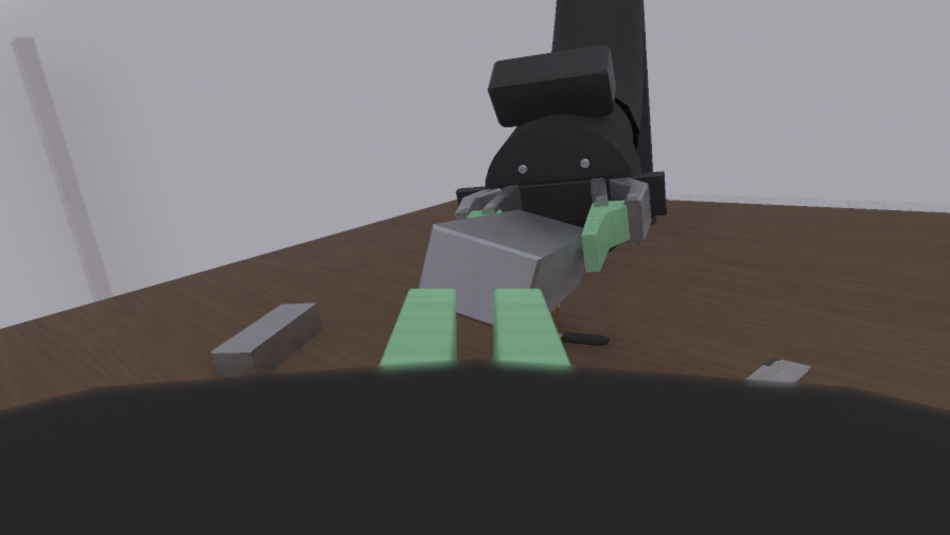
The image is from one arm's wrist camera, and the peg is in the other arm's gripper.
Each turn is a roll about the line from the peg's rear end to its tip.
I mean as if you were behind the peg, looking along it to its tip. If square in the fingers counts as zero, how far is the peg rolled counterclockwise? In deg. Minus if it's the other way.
19.1
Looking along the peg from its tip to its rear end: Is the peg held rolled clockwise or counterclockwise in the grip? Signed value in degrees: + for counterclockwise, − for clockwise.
-19.1
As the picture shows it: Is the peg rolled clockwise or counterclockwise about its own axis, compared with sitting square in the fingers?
Clockwise
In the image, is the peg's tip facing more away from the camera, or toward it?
Toward
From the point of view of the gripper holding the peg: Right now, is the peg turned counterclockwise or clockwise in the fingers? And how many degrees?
19.1° counterclockwise
